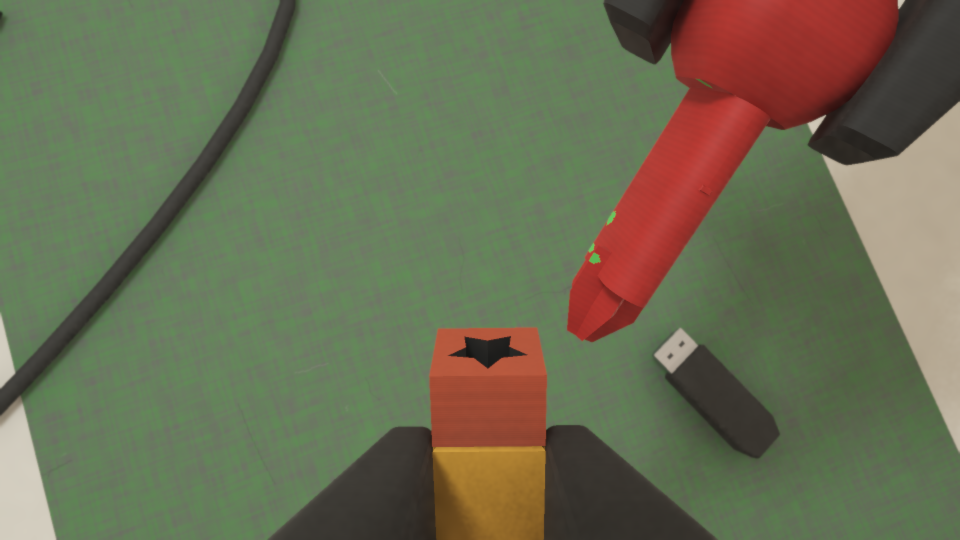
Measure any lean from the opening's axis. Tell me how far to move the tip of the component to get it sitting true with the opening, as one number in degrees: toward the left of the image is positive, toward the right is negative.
-29°
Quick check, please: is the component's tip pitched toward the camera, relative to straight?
Yes
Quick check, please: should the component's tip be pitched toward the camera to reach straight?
No
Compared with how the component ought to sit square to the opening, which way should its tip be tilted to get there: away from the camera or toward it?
Away from the camera
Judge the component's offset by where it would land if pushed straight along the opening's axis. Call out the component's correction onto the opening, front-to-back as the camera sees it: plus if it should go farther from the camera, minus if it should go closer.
-2.7 mm
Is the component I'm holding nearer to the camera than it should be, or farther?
It's farther than it should be.
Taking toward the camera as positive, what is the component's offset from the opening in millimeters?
-2.7 mm
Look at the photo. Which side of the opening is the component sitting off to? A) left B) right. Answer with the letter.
B
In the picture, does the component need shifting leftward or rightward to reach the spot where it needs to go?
It needs shifting leftward.
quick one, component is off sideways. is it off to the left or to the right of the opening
to the right
